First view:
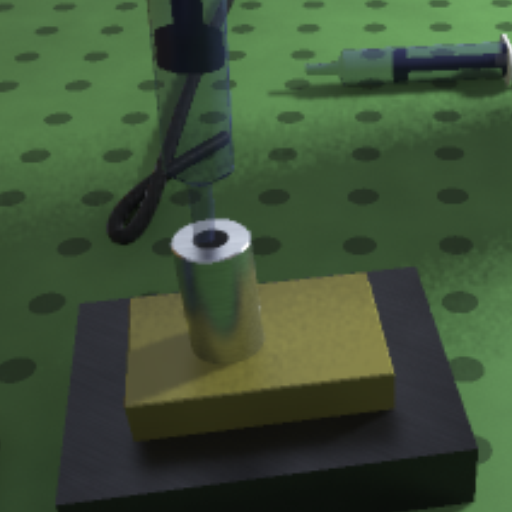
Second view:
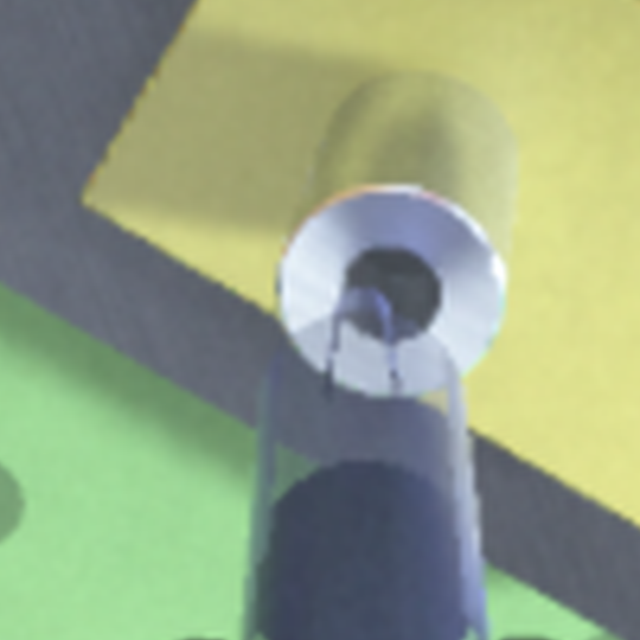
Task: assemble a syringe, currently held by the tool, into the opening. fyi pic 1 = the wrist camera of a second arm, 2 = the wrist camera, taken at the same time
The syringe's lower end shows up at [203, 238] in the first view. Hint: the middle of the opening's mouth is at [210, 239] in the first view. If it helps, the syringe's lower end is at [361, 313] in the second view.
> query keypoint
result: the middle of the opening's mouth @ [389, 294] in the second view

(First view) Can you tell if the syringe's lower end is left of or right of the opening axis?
Left

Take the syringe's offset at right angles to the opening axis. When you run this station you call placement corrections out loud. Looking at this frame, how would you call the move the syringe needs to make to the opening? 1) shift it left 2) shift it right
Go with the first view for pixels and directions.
2

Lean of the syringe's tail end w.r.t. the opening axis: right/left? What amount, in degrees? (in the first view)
Right, 5.1°

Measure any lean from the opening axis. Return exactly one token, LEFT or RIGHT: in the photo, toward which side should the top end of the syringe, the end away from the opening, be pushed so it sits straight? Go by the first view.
LEFT

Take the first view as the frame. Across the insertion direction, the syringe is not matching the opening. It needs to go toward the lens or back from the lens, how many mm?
Back from the lens, 1.9 mm.

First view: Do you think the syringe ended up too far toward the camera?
Yes

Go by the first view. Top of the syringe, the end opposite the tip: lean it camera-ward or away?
Camera-ward

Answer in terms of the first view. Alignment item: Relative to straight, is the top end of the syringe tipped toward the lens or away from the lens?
The top end is tipped 3.2° away from the lens.
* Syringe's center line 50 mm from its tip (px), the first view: [187, 15]
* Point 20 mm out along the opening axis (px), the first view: [197, 162]
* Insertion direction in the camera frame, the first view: [0.01, 0.72, 0.69]
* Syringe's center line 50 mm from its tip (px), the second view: [364, 629]
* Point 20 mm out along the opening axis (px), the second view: [366, 400]
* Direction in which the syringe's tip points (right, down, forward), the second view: [-0.01, -0.28, 0.96]
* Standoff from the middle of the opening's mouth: 1.7 mm
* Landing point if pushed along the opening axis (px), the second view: [363, 304]
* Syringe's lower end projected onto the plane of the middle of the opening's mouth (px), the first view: [205, 244]

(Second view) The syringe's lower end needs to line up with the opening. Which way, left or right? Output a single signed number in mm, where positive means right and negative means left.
+1.9

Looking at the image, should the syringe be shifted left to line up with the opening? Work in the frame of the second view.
No
